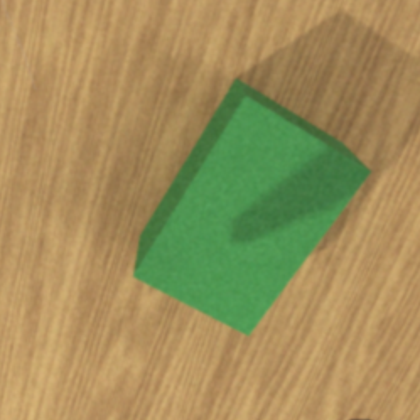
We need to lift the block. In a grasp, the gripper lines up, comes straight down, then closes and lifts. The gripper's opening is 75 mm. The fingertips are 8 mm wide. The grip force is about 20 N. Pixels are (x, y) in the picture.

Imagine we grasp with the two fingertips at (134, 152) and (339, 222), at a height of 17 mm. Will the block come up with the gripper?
Yes.
